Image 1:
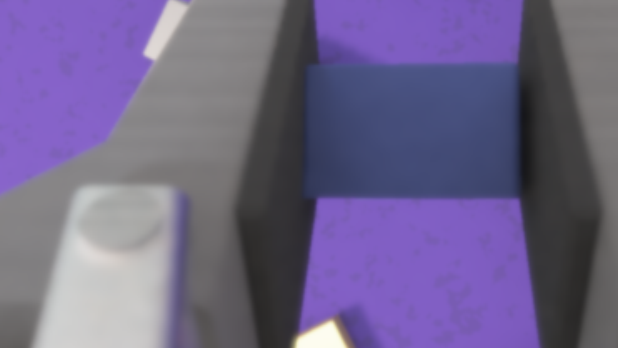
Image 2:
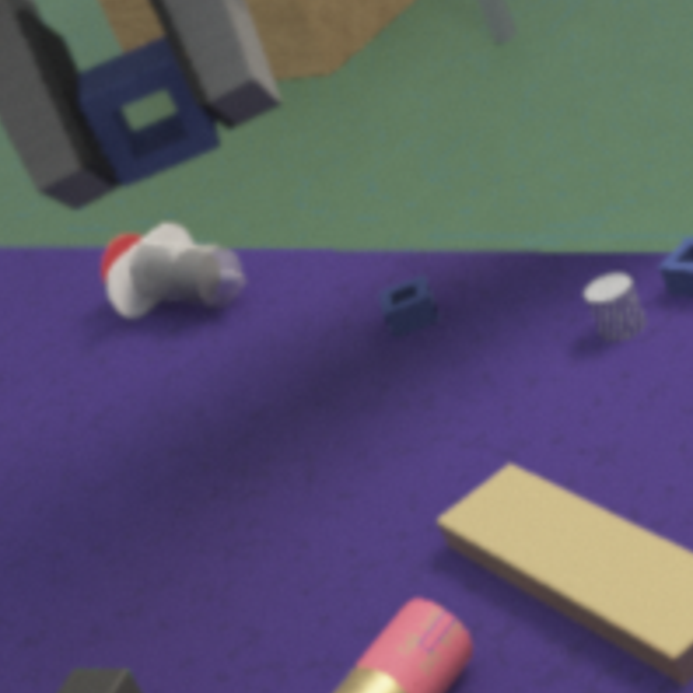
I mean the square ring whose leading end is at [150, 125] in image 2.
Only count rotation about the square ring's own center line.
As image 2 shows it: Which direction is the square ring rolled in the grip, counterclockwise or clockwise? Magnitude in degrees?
Clockwise, 5 degrees

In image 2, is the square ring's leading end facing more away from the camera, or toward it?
Toward

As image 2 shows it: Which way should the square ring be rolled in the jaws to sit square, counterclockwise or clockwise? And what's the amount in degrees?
Counterclockwise, 5 degrees

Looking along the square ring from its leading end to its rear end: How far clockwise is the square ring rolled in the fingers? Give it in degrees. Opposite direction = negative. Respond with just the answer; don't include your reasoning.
+5

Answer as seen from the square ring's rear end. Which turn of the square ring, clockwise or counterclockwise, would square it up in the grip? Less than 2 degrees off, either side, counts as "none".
Clockwise
